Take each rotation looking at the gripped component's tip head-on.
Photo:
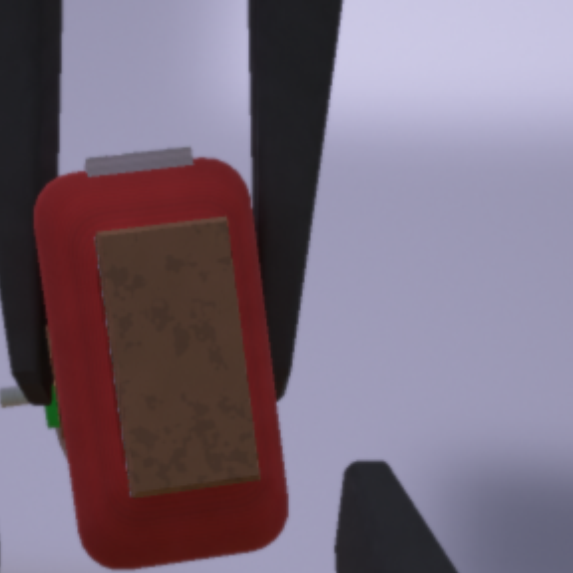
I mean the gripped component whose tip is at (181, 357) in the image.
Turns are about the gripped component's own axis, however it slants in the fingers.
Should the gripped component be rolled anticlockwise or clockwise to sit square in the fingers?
Clockwise

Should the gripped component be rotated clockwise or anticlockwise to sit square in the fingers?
Clockwise
